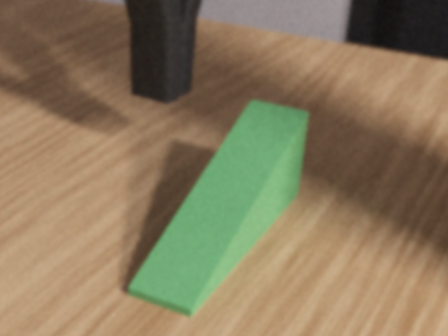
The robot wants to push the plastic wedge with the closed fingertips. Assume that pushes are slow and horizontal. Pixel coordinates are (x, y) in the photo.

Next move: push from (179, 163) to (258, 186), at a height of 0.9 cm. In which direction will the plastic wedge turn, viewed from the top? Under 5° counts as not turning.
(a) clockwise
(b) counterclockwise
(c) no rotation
a
